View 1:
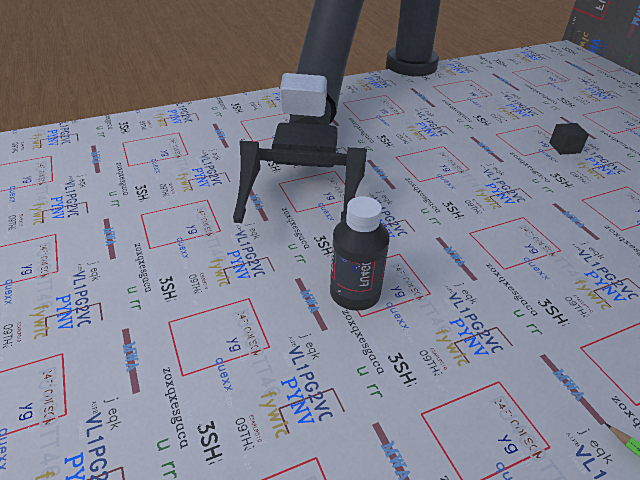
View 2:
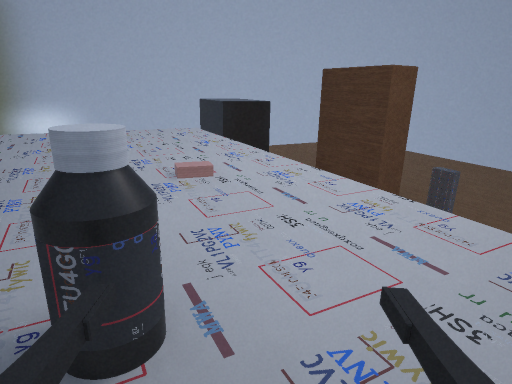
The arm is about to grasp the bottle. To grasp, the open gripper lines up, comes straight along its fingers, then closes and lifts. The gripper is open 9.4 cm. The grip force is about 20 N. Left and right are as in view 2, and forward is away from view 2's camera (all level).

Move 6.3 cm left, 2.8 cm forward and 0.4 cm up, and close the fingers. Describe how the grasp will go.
It's held firmly, and lifts cleanly.

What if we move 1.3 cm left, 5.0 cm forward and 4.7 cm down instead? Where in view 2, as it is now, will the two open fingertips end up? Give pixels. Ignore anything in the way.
(138, 313) and (312, 315)

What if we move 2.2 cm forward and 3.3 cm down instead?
(144, 327) and (353, 329)
